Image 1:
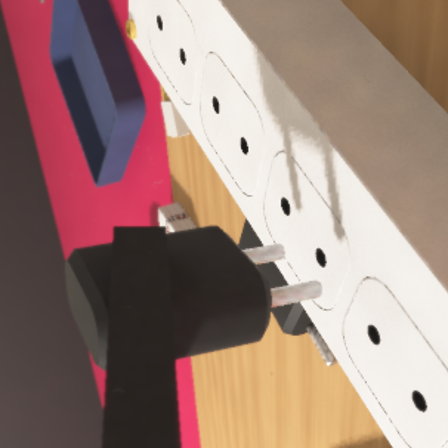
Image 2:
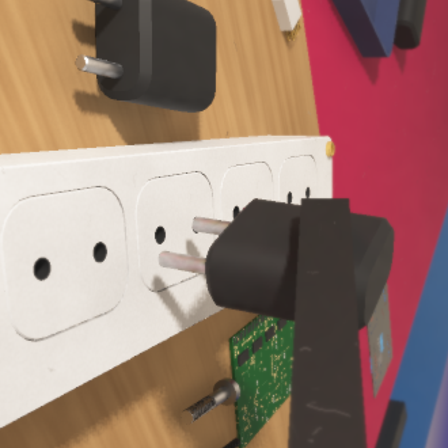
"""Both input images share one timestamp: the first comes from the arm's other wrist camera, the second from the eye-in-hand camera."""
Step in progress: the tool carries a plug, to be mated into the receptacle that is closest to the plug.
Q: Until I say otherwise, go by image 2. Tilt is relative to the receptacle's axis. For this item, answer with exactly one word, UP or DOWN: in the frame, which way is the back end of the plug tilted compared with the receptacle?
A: DOWN
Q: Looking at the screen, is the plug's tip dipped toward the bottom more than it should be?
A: No
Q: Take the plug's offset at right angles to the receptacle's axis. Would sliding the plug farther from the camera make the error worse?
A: No
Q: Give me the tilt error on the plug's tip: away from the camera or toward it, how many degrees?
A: Toward the camera, 5°
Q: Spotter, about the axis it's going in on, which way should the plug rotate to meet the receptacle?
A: Clockwise
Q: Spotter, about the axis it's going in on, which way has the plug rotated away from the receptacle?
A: Counterclockwise
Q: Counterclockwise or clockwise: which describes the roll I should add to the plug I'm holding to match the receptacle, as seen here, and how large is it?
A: Clockwise, 20°.
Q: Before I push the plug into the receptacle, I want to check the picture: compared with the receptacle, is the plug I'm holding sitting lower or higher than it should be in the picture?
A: lower
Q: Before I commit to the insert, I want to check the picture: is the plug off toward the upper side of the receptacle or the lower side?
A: It's off toward the lower side in the picture.
